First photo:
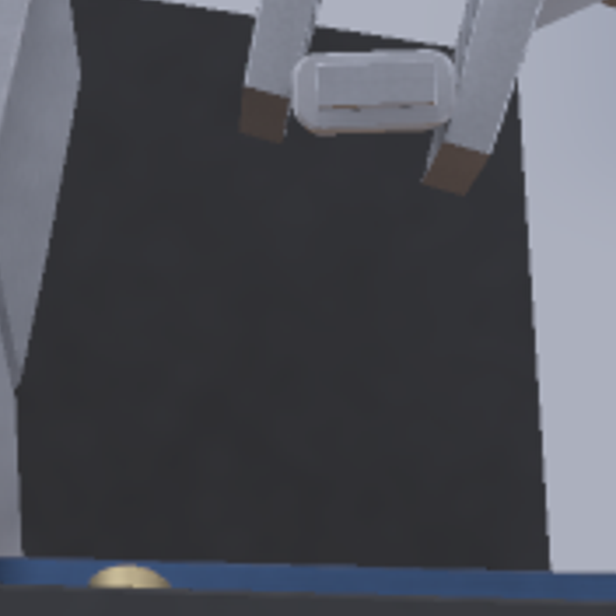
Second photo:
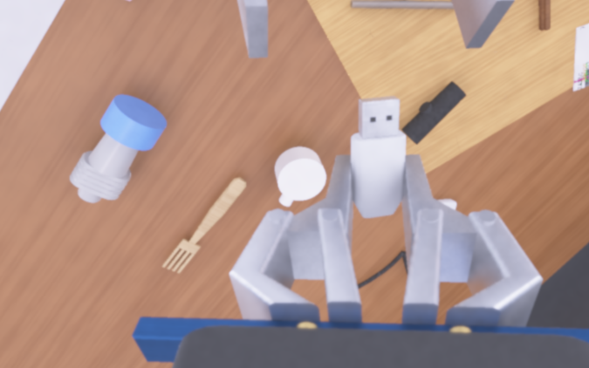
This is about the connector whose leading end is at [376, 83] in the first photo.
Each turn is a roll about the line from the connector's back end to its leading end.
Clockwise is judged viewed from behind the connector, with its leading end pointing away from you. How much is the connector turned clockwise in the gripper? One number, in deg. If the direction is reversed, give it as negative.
18
